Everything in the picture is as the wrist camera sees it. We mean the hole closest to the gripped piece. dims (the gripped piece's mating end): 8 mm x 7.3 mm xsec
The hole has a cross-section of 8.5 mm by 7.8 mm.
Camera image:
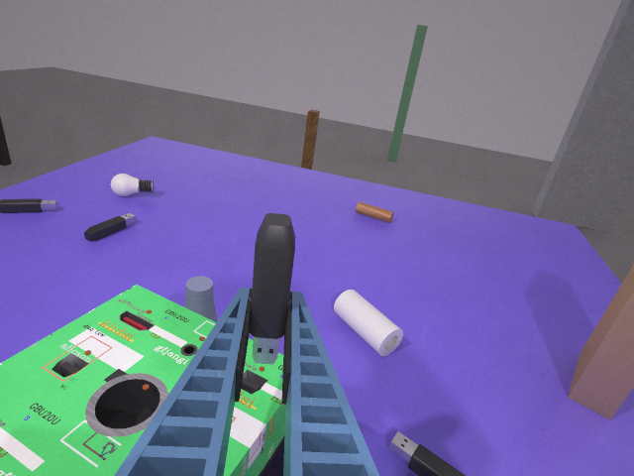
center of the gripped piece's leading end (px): x=264, y=355
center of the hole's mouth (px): x=250, y=382
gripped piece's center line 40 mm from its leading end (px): x=275, y=245
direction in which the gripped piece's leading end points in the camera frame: [-0.13, 0.87, 0.47]
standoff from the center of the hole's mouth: 14.8 mm
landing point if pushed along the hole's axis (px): x=261, y=388
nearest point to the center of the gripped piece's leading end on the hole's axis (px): x=253, y=349
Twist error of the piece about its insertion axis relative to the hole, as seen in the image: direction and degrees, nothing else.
counterclockwise 29°
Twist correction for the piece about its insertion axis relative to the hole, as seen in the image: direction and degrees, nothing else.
clockwise 29°
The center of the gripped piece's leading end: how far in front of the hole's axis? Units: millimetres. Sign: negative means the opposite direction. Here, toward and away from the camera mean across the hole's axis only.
2.3
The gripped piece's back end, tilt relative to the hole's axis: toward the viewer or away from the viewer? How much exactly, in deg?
0 deg
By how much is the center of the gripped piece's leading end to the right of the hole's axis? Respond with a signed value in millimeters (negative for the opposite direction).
3.8
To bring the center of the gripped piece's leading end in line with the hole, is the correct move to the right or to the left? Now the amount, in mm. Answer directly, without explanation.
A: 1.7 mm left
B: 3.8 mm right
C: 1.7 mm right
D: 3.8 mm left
D
